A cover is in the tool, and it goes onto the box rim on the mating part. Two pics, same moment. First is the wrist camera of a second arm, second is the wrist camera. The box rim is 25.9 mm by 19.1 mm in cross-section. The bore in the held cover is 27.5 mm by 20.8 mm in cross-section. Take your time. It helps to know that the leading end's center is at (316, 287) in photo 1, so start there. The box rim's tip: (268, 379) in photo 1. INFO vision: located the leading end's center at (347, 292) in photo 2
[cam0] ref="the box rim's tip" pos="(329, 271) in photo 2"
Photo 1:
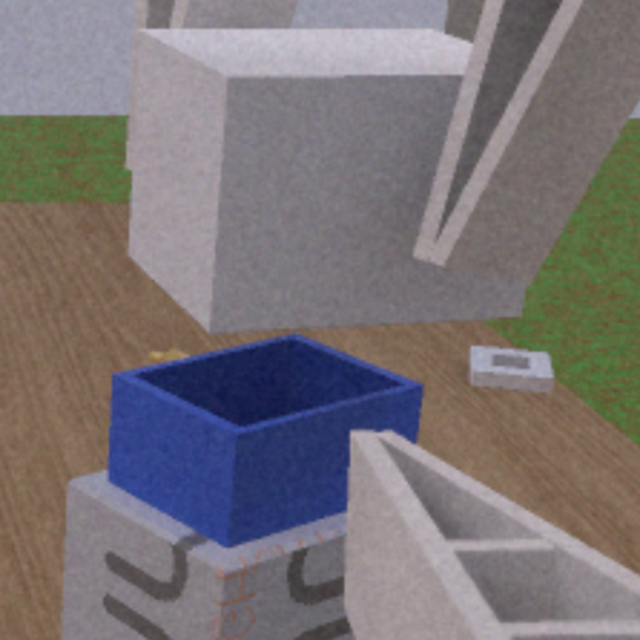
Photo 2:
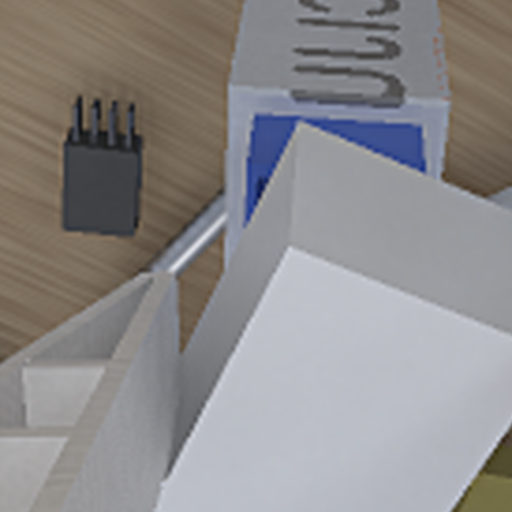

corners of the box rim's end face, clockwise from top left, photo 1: (112, 374), (295, 333), (424, 385), (236, 434)
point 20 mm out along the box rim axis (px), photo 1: (285, 186)
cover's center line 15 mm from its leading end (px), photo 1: (331, 138)
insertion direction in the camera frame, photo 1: [-0.04, 0.91, 0.40]
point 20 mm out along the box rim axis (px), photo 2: (325, 380)
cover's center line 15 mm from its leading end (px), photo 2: (346, 380)
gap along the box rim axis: 9.7 mm
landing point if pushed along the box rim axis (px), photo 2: (348, 244)
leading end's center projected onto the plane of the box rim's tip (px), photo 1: (307, 378)

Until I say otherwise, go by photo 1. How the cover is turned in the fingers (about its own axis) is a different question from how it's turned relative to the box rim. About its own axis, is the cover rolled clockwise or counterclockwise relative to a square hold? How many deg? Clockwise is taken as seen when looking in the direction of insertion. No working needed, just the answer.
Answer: clockwise, 26°

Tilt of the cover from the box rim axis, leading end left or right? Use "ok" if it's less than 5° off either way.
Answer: ok

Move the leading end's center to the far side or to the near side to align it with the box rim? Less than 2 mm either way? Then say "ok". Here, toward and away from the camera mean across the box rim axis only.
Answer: ok

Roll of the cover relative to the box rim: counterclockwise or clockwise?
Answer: clockwise

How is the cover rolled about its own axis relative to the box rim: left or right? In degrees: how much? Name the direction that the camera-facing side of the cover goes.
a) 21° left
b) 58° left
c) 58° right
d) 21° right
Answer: a

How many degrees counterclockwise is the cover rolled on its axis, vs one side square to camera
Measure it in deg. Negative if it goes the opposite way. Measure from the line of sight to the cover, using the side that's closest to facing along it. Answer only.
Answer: 25
